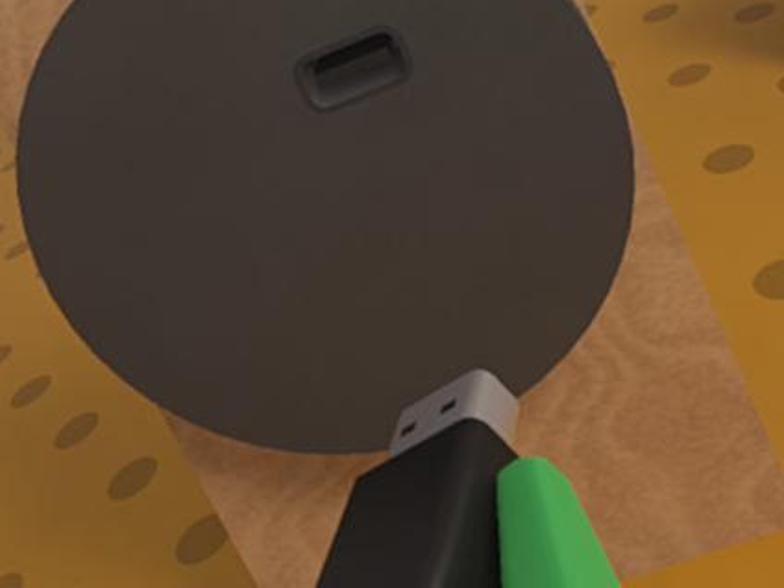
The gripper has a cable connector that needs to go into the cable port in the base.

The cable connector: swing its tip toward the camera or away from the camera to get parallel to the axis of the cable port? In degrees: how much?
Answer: away, 6.3 deg

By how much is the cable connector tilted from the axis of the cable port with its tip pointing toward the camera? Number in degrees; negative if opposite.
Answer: 6.3

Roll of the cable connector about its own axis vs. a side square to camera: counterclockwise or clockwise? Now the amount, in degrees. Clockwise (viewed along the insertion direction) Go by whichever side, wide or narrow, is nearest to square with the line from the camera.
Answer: clockwise, 33.4 deg

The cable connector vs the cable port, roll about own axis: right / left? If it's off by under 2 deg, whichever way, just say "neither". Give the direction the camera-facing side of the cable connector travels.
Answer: left

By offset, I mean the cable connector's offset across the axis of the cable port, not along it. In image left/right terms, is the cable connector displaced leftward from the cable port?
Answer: No

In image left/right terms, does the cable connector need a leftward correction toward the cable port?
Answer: Yes

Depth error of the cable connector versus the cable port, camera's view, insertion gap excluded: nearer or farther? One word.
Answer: farther

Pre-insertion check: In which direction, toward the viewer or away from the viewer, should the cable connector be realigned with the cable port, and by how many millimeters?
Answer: Toward the viewer, 27.5 mm

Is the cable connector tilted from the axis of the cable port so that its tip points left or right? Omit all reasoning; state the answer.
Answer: right

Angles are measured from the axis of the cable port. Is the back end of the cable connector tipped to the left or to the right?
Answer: left

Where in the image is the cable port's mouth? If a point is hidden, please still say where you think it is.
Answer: (353, 69)

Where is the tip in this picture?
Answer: (458, 411)

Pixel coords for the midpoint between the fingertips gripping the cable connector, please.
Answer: (428, 551)

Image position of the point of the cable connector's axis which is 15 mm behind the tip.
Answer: (429, 511)

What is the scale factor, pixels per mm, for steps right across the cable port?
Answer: 6.5

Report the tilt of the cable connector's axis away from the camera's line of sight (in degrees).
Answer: 45.4 deg

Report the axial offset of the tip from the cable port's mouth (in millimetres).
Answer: 43.2 mm

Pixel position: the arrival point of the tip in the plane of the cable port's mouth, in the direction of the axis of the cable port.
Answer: (442, 230)

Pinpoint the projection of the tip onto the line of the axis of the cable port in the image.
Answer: (341, 207)

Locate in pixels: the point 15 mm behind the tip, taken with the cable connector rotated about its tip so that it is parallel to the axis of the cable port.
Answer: (467, 504)
